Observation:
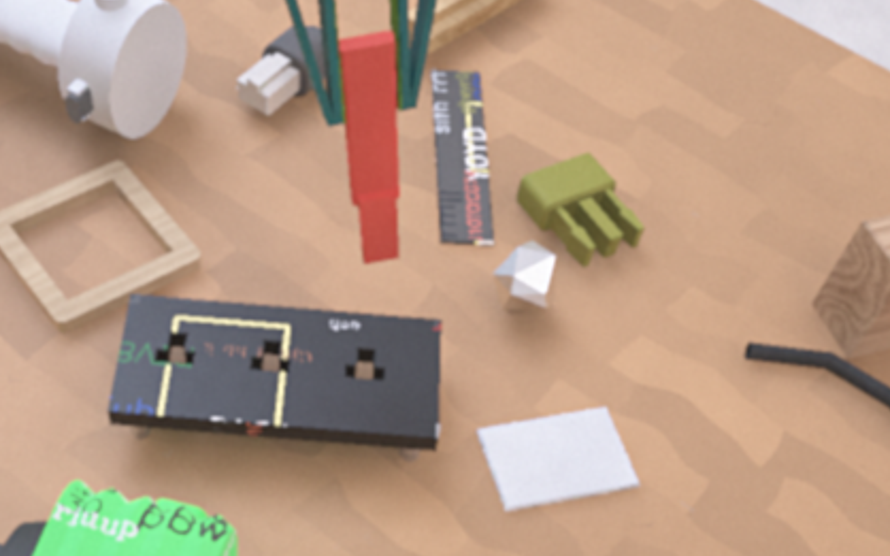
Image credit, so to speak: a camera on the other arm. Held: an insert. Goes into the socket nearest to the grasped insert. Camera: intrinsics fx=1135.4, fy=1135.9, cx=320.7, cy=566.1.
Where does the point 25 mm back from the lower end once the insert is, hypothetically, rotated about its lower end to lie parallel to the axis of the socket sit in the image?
(389, 161)
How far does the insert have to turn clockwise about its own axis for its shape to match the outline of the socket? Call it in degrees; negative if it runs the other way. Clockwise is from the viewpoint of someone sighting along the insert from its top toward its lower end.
13
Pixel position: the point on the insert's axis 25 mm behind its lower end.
(373, 160)
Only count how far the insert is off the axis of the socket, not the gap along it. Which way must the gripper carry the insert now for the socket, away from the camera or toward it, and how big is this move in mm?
Toward the camera, 8 mm.
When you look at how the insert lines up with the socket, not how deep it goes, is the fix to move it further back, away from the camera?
No
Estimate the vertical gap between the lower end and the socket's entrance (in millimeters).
30
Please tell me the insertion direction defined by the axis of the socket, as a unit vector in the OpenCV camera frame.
[-0.04, 0.48, 0.87]
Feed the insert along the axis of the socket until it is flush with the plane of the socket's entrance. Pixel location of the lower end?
(367, 337)
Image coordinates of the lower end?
(378, 249)
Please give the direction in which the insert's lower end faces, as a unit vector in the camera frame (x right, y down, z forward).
[0.09, 0.50, 0.86]
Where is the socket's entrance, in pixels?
(365, 363)
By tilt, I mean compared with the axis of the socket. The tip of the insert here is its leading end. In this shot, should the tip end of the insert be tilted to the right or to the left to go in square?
It should be tilted to the left.
